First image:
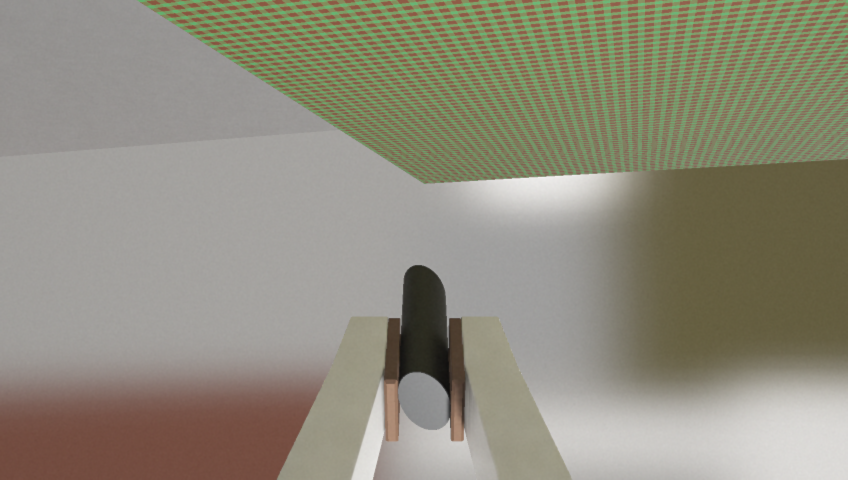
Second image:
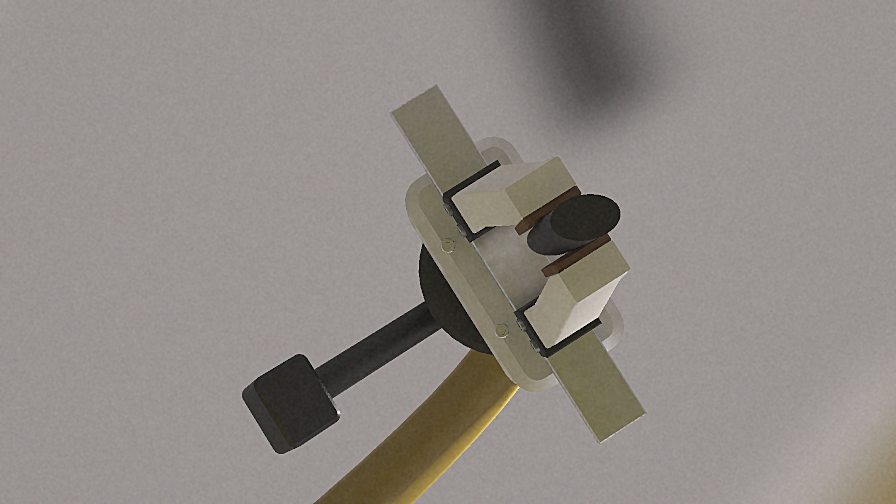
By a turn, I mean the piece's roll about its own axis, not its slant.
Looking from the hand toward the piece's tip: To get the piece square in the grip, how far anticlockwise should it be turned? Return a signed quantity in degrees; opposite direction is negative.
-22
